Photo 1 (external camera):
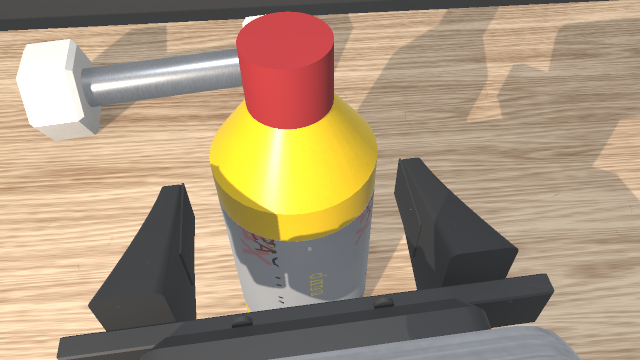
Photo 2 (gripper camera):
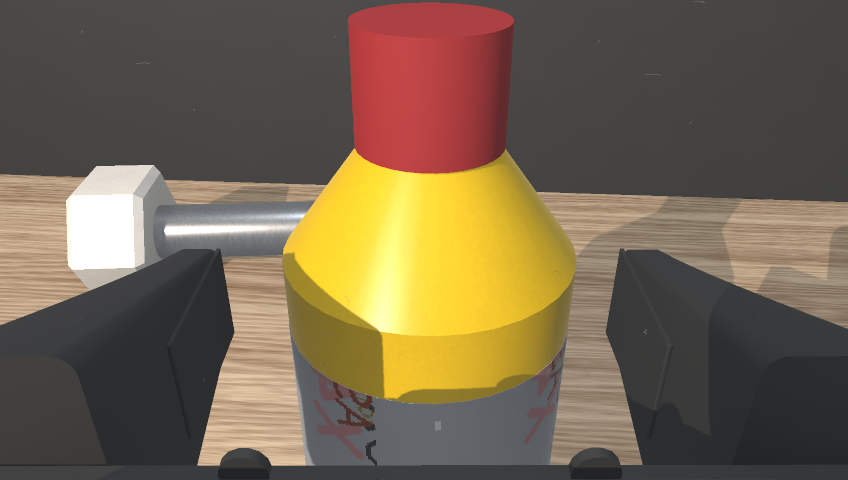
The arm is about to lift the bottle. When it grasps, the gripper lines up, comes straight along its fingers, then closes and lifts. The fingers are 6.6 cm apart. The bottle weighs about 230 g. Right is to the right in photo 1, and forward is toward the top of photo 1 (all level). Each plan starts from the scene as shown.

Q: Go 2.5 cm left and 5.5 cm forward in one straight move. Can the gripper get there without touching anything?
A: No

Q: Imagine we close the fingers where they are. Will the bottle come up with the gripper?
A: No
